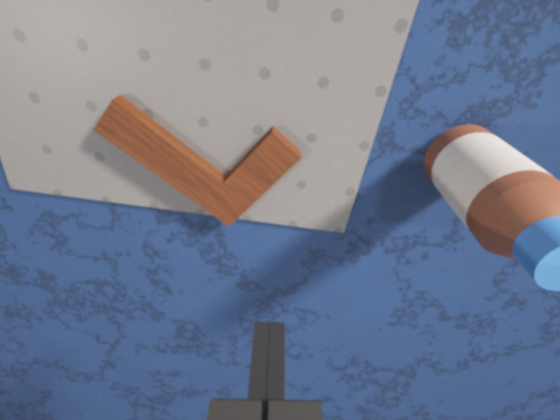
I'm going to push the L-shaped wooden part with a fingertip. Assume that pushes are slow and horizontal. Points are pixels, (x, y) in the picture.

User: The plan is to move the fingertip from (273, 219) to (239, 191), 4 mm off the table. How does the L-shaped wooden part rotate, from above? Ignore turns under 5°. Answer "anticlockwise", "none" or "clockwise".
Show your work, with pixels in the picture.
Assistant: In the picture, it goes mostly left.
The center of mass is at (205, 166).
The push's line passes through the center of mass.
Pushing left, through the center of mass, slides it with almost no turn.
Answer: none
